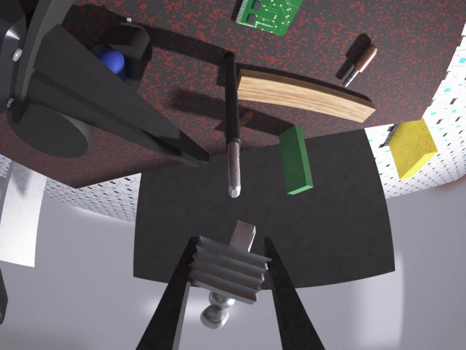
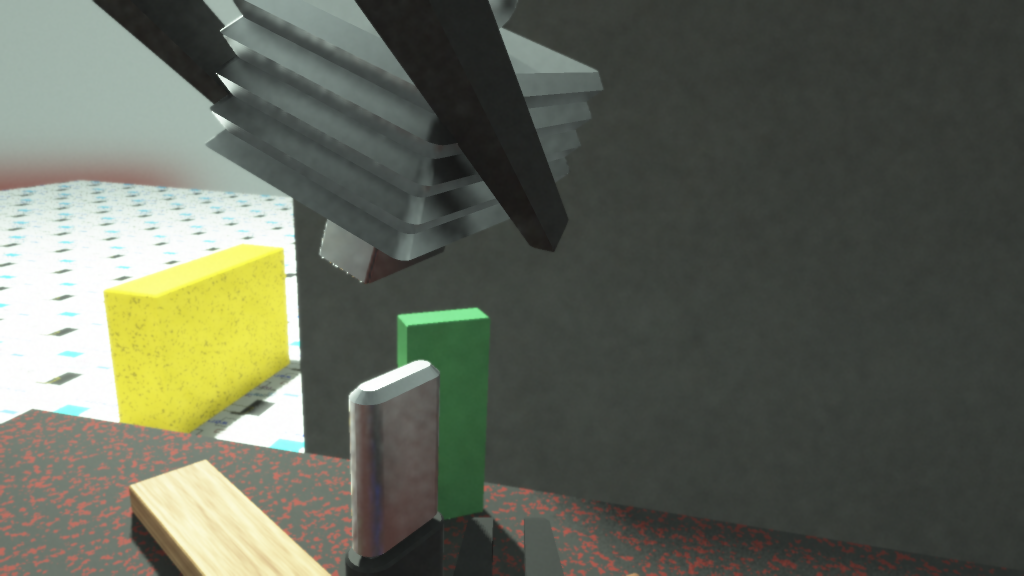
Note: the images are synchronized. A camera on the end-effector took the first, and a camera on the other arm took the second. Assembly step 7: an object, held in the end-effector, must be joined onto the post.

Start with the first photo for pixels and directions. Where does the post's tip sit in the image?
[234, 193]
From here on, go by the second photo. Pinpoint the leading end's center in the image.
[385, 253]
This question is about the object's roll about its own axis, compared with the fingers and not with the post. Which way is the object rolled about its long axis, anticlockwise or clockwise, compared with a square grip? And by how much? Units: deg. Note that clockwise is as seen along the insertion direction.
7° anticlockwise
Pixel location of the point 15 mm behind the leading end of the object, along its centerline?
[405, 182]
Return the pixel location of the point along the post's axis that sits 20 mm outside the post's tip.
[396, 271]
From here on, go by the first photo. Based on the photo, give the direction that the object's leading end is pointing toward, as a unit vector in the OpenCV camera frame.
[0.33, -0.87, 0.38]
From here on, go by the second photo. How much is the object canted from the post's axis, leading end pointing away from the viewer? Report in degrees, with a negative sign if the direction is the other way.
15
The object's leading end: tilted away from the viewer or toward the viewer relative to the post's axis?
away
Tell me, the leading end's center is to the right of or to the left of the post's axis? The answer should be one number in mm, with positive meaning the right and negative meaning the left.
-2.0
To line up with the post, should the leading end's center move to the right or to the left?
right
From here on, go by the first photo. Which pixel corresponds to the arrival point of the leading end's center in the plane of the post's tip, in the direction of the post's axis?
[245, 195]
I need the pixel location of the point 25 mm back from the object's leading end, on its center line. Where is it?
[234, 263]
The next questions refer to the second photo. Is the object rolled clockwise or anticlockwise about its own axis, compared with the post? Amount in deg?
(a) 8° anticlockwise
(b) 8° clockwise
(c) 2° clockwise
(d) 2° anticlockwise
a
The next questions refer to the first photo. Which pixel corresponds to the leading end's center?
[247, 226]
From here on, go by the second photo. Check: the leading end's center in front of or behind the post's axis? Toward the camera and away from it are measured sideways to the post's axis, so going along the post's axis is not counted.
behind
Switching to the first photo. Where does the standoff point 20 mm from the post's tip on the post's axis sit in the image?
[235, 224]
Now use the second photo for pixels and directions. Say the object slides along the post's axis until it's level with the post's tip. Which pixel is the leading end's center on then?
[386, 356]
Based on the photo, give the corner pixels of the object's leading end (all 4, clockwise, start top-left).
[316, 255], [400, 226], [445, 252], [366, 286]
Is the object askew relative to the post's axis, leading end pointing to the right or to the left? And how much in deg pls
14° left
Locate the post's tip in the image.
[396, 374]
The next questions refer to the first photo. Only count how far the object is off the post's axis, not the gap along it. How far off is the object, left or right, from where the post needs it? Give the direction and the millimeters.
7.4 mm right
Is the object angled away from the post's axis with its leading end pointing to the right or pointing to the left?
right
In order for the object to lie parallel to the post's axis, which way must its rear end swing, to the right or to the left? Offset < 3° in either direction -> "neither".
right
